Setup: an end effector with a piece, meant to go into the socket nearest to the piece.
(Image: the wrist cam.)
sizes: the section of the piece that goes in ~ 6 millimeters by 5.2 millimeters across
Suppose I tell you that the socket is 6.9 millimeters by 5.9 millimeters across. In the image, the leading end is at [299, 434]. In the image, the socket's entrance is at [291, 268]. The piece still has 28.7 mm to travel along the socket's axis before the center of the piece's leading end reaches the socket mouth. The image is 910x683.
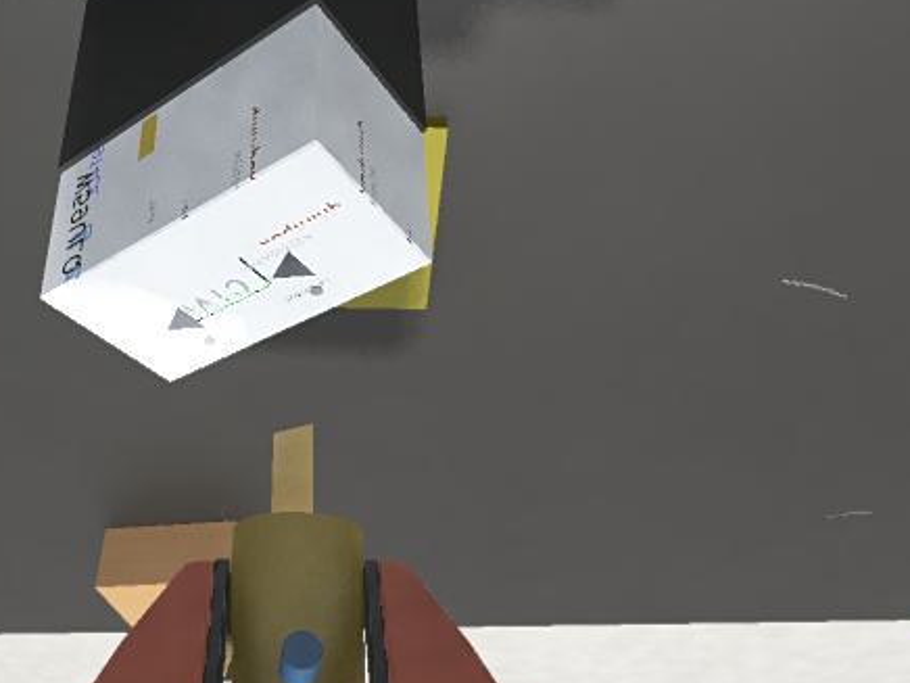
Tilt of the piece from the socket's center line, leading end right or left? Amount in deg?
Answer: right, 0.3°

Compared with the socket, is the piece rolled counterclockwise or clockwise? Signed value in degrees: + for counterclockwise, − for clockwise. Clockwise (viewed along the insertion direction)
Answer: -40.5

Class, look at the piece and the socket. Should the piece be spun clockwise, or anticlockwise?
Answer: anticlockwise

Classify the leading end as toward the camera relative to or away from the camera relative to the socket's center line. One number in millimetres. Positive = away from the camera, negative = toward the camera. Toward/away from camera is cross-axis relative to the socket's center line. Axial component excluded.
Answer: -0.1

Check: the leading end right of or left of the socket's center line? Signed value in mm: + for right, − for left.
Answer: +1.3
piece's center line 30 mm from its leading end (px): [295, 649]
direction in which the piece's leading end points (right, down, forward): [0.01, -0.88, 0.47]
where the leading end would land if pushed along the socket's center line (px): [300, 267]
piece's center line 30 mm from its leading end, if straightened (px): [297, 649]
